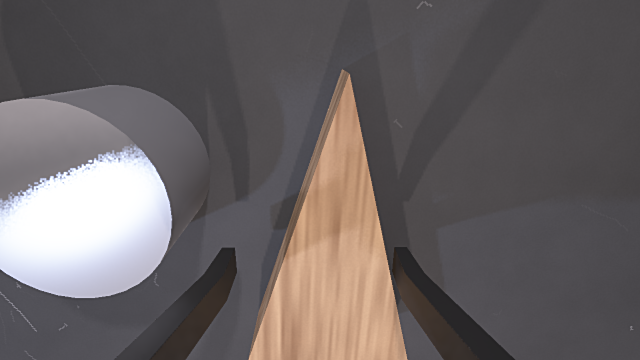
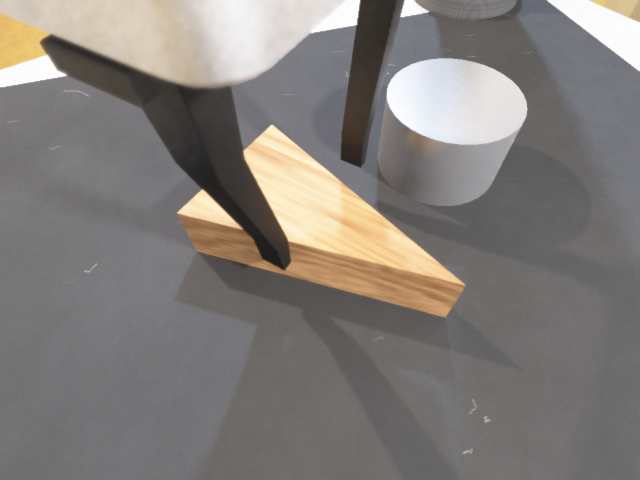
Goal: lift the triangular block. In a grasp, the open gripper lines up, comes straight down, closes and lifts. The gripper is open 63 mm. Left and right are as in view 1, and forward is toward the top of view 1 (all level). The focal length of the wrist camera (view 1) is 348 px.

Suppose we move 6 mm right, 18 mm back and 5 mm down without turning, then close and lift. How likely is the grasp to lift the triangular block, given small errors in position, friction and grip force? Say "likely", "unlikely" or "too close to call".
likely
